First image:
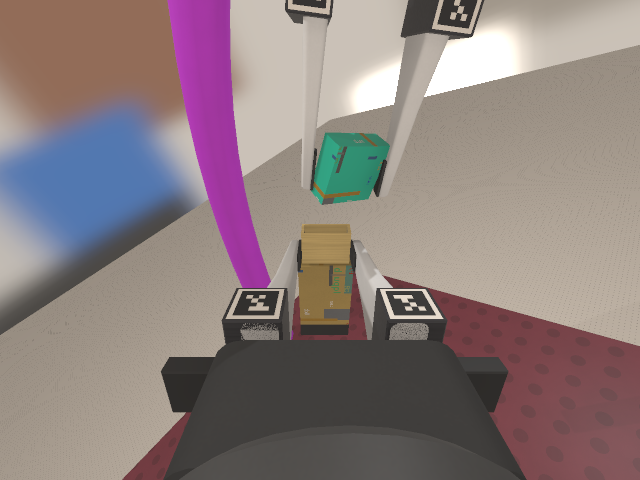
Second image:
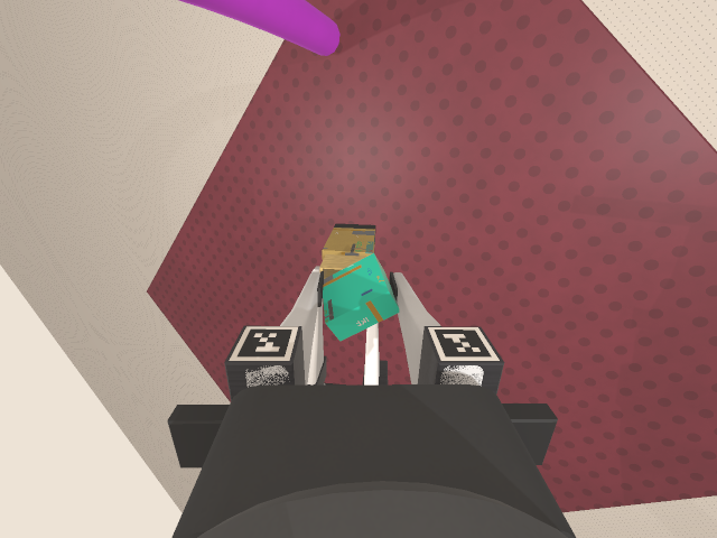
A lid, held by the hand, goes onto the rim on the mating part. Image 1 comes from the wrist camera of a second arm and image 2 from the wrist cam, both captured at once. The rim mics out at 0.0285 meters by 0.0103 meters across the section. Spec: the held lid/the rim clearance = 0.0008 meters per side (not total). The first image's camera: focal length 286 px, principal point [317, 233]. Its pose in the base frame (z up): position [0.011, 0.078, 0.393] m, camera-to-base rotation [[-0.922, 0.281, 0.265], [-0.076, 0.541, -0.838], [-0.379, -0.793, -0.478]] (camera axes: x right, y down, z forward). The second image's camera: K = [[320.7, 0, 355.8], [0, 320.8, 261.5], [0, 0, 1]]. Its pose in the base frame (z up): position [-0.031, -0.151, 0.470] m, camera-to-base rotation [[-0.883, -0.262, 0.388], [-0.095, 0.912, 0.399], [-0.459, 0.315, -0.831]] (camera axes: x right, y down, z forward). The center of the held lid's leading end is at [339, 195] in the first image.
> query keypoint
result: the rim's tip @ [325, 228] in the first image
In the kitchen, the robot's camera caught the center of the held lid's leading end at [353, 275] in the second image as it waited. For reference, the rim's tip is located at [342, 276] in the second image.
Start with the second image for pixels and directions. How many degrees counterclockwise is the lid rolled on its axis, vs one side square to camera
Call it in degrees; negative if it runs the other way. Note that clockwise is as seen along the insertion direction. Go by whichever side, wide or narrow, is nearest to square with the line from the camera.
16
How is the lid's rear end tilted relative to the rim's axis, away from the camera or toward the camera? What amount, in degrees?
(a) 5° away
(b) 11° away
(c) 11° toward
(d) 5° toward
a
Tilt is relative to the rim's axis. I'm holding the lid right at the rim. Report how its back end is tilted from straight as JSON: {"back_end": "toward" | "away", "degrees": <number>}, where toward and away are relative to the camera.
{"back_end": "away", "degrees": 5}
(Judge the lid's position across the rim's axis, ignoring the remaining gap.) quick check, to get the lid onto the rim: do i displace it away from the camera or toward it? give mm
away from the camera, 10.7 mm
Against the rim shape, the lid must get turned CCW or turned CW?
CW
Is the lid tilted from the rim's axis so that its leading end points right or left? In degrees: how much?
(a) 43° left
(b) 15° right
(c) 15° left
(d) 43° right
c
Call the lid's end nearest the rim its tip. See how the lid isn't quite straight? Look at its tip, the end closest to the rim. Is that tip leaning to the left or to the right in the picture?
Left
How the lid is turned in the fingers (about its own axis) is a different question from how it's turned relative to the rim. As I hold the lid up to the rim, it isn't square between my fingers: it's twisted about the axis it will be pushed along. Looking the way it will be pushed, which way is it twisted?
Counterclockwise
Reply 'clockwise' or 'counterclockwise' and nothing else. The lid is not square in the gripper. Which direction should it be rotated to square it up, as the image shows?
clockwise
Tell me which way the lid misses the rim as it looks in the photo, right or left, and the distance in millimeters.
Right, 5.7 millimeters
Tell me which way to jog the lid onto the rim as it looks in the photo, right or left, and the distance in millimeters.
Left, 5.7 millimeters
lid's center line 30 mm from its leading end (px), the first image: [356, 147]
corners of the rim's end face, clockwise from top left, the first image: [301, 224], [349, 224], [351, 233], [301, 233]
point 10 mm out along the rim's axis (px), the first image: [326, 213]
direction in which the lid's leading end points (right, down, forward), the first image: [-0.24, 0.73, 0.64]
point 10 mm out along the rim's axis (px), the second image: [340, 283]
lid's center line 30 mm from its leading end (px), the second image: [362, 311]
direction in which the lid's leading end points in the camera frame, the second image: [-0.15, -0.52, 0.84]
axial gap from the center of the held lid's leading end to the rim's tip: 17.2 mm
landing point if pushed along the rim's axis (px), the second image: [356, 263]
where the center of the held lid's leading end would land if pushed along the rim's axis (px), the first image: [338, 220]
